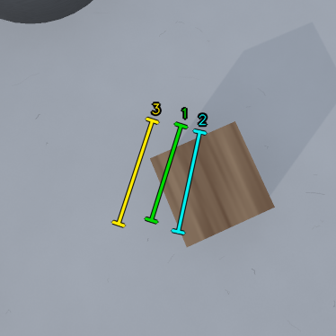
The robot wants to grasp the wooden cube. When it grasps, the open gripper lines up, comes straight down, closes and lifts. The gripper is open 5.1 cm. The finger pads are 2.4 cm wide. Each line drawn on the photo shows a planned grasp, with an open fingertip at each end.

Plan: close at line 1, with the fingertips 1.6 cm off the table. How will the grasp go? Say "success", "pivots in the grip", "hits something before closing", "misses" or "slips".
slips
